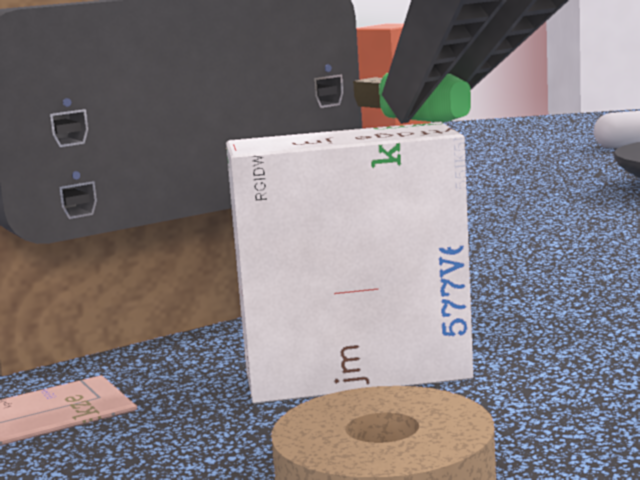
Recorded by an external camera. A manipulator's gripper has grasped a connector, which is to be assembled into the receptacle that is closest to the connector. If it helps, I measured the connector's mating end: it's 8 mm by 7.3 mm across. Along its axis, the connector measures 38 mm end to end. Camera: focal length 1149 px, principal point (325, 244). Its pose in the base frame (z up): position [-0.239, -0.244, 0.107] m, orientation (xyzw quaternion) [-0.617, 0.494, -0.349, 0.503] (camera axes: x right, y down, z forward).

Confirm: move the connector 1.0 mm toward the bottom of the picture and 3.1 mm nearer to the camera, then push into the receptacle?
Not yet. Swing the connector's rear end 7° nearer to the camera, pivoting on its tip. Then make that move, and guide it straight in.
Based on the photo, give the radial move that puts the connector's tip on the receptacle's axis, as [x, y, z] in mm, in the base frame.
[-2.4, 2.2, -0.3]
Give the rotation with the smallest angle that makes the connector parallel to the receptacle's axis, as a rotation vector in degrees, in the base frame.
[0, 0, -7]
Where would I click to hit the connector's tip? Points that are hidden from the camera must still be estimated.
(364, 92)
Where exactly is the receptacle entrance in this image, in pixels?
(329, 91)
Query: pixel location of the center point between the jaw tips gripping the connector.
(412, 105)
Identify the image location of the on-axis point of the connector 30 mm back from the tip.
(438, 98)
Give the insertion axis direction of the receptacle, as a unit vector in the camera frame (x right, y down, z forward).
[-0.53, -0.18, 0.83]
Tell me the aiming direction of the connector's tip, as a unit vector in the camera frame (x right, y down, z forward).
[-0.62, -0.15, 0.77]
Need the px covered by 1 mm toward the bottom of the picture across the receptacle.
3.5
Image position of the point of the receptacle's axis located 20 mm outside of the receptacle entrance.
(367, 96)
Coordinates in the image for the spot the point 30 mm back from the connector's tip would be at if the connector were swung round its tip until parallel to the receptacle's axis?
(428, 100)
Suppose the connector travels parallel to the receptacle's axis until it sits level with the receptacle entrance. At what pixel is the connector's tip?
(338, 89)
